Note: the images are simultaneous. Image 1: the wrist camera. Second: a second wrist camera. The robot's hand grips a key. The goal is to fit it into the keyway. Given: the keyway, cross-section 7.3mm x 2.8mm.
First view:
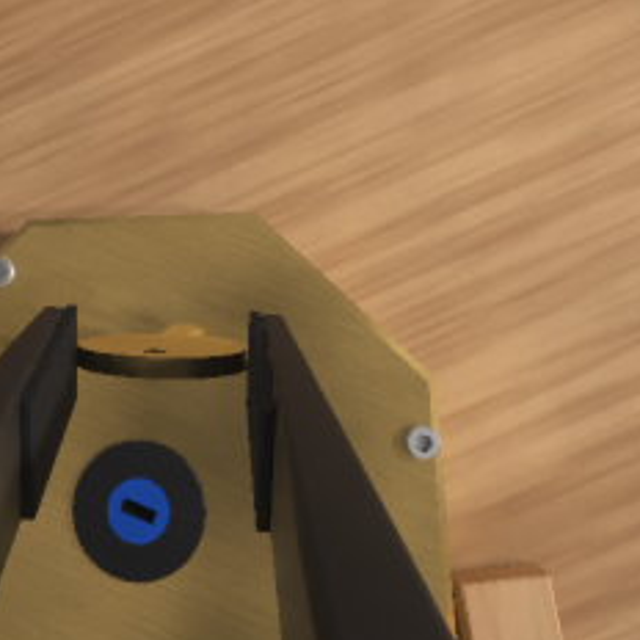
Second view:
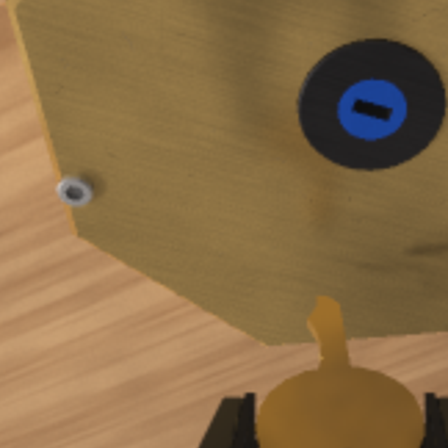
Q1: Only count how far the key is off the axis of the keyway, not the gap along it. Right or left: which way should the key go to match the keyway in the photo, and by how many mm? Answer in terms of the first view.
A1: Left, 11.6 mm
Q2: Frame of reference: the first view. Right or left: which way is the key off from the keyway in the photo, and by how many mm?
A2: Right, 11.6 mm
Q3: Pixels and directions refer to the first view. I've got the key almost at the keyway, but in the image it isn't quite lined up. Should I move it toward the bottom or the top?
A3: bottom
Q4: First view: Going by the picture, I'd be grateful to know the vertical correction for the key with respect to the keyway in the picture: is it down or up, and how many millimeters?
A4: Down, 36.2 mm
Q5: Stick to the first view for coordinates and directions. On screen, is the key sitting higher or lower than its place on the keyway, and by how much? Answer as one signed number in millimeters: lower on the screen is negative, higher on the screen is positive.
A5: +36.2 mm
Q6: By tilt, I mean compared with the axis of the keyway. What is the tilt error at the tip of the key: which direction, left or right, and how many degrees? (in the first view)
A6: Right, 3°
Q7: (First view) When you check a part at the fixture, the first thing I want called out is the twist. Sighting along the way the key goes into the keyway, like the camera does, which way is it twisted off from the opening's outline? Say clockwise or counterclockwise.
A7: counterclockwise
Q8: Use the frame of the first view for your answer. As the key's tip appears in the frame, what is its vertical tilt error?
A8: Tip tilted up
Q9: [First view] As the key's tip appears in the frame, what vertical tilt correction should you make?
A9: Tip tilted down
